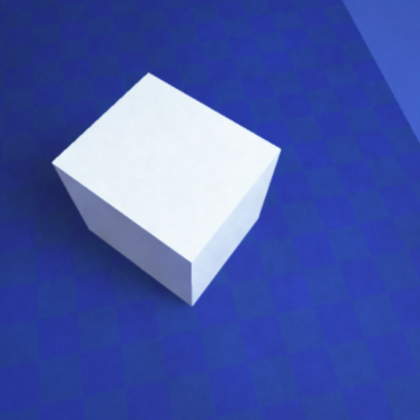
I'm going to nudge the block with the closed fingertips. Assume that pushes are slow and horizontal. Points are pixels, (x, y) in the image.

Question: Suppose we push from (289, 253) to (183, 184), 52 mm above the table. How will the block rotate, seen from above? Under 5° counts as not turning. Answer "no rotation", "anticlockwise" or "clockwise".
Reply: no rotation
